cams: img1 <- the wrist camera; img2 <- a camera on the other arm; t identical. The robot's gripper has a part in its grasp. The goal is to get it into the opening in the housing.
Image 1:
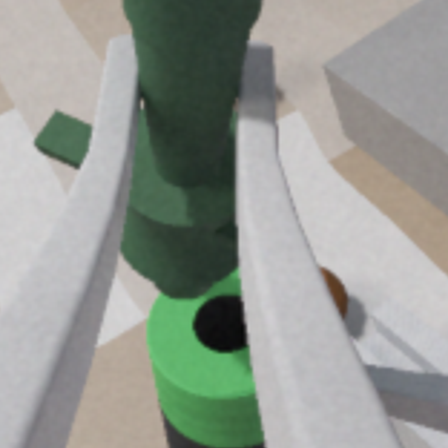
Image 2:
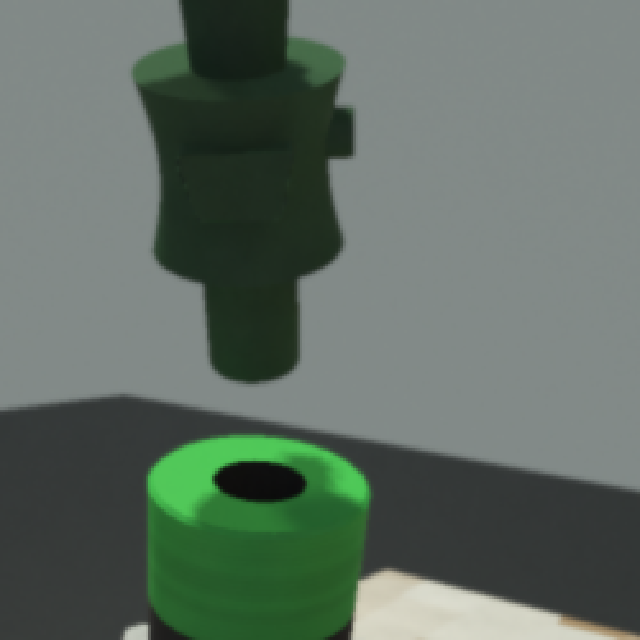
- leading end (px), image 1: [183, 270]
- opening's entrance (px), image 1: [227, 322]
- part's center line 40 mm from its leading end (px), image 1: [190, 47]
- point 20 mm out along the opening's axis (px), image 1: [213, 211]
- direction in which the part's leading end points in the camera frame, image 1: [-0.06, 0.63, 0.77]
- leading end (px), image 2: [255, 361]
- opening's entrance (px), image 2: [259, 480]
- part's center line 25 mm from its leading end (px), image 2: [236, 29]
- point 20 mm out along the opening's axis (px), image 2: [274, 239]
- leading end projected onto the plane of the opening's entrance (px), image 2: [249, 458]
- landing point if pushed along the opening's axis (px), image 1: [191, 318]
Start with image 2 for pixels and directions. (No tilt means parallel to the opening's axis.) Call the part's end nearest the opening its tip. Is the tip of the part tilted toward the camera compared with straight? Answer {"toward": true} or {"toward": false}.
{"toward": false}
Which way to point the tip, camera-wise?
Toward the camera.
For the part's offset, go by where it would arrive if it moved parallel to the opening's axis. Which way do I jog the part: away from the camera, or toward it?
toward
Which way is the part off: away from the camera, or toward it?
away
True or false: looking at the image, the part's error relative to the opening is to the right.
False
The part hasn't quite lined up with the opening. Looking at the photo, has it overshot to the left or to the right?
It has overshot to the left.
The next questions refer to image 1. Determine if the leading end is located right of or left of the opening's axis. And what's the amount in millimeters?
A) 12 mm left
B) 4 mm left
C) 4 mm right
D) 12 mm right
B
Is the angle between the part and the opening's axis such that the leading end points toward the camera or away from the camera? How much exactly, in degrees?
away, 10.0°
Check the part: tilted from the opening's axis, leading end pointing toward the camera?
no
